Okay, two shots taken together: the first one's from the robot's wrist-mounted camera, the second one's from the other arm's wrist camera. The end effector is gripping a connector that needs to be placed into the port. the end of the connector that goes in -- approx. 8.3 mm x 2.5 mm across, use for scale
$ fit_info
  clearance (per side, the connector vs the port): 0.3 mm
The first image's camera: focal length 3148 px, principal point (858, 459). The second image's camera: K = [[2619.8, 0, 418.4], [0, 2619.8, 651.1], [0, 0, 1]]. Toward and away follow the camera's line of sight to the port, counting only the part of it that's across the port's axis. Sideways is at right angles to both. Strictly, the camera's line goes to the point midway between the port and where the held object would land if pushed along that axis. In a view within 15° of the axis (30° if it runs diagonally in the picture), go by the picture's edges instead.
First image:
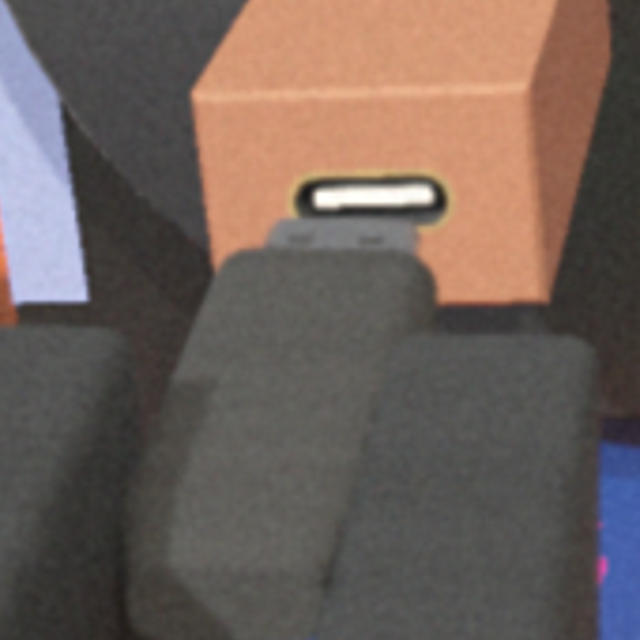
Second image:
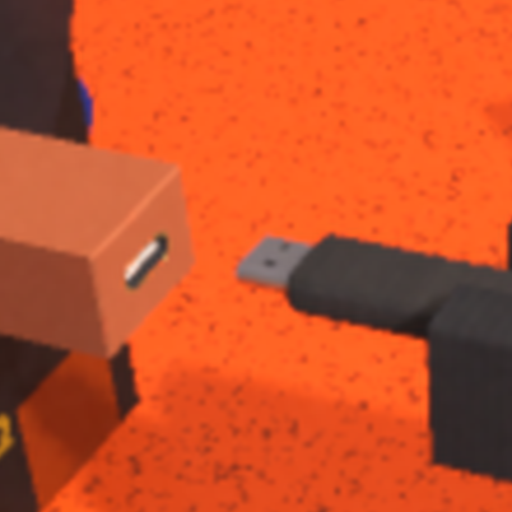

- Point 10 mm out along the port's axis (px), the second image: (225, 279)
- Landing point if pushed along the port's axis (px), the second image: (146, 236)

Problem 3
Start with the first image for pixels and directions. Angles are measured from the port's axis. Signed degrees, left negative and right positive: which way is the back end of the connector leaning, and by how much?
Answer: +2°
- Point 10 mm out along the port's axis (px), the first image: (344, 266)
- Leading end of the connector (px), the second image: (251, 259)
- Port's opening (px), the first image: (371, 202)
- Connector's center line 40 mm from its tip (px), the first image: (228, 601)
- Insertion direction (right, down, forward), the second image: [-0.89, -0.25, 0.37]
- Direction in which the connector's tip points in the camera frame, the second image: [-0.91, -0.24, 0.34]
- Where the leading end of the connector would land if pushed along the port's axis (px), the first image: (381, 154)

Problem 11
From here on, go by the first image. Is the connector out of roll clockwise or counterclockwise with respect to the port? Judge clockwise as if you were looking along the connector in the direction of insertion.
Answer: Clockwise

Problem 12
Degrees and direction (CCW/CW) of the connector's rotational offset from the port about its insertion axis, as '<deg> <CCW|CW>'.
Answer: 4 CW
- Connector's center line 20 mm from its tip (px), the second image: (418, 295)
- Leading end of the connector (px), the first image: (345, 238)

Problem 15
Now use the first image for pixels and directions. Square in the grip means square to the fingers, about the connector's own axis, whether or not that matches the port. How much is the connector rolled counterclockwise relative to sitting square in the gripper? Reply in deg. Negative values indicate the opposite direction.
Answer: 0

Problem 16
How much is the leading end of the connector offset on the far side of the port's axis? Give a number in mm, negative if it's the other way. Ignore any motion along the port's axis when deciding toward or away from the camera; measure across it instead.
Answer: -3
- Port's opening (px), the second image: (146, 261)

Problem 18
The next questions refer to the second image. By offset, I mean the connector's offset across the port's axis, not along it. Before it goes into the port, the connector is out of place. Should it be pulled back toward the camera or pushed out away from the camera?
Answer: Pushed out

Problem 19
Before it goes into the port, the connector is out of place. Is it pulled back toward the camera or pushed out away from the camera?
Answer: Pulled back
